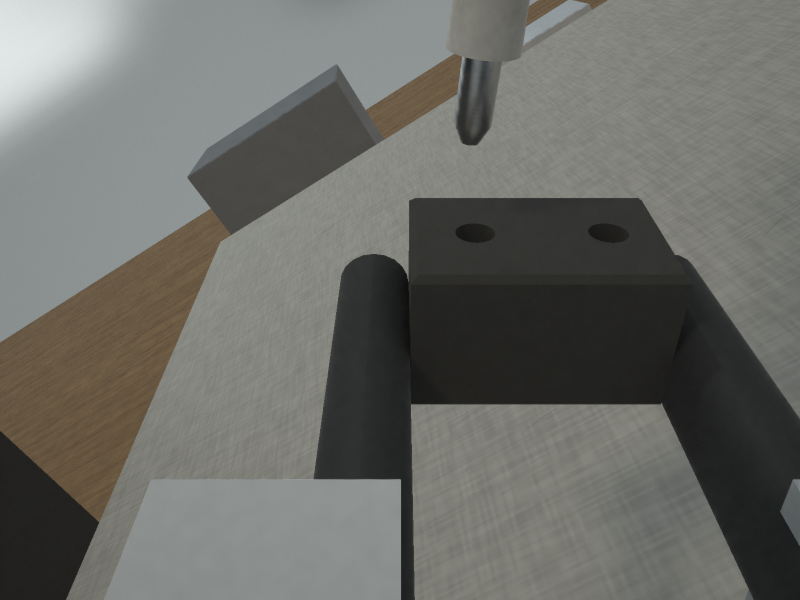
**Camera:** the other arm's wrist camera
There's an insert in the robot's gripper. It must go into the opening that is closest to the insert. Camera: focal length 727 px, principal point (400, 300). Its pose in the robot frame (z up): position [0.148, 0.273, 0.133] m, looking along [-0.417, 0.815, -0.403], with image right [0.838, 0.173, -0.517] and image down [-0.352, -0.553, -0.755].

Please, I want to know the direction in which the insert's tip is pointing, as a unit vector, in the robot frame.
[-0.60, -0.02, -0.80]
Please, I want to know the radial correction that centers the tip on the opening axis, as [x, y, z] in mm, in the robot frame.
[0.9, 0.1, -0.6]
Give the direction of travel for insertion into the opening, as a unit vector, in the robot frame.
[-0.53, 0.00, -0.85]
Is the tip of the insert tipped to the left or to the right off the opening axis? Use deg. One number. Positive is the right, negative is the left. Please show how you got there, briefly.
Tip at (469, 142)
10 mm back along its center line: (485, 36)
If it were straight, that would be at (475, 36)
The difference has a component of 9.8 px to the right
At about 11.2 px/mm, that's 9.8 / 11.2 = 0.9 mm
Its back end leans asin(0.9 / 10) = 5° that way, so its tip points to the left
Final answer: -5
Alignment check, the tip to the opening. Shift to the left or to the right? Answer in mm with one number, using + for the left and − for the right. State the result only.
-1.1
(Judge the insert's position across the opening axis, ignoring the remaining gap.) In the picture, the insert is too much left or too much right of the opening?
Too much left
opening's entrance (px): (475, 232)
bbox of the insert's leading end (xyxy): [460, 138, 478, 145]
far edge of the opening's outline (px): (475, 223)
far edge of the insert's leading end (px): (469, 139)
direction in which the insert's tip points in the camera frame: [-0.09, 0.83, 0.56]
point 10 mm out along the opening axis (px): (481, 142)
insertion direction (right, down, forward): [0.00, 0.83, 0.56]
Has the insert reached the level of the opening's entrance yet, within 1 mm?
no
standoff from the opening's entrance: 10.0 mm
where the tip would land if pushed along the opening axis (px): (464, 232)
